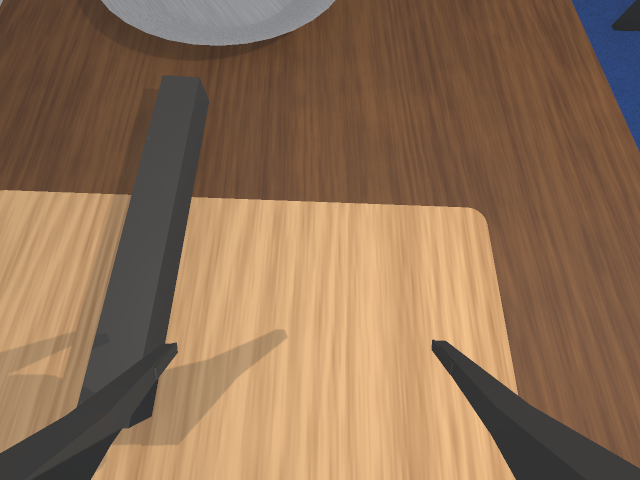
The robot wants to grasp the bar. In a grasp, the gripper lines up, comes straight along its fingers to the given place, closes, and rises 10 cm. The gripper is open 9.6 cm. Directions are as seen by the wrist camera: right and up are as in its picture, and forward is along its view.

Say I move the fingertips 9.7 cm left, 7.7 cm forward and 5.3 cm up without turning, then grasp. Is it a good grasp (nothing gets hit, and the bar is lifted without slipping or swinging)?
Yes

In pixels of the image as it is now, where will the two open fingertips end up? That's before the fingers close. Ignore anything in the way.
[85, 219] and [237, 220]

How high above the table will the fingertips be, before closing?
0.7 cm
